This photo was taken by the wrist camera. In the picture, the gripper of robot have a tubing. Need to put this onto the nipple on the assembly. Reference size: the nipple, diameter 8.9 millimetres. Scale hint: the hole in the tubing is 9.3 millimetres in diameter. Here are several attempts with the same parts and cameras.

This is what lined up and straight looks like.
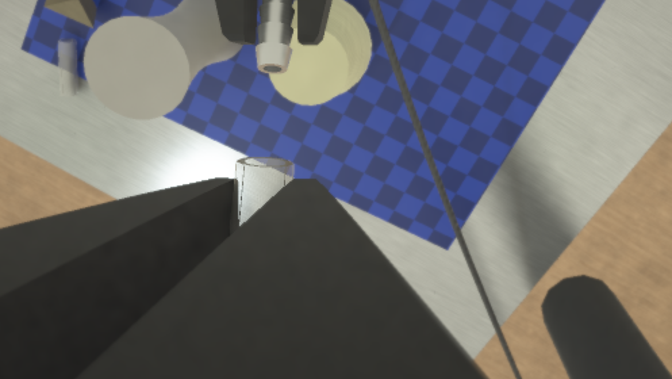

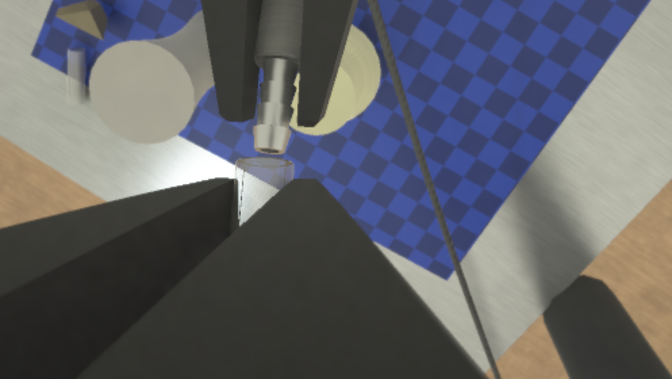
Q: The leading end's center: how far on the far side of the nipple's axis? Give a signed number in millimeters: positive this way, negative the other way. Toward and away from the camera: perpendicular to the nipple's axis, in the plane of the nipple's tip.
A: -2.4

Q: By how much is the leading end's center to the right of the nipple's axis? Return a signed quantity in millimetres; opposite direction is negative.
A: -0.6
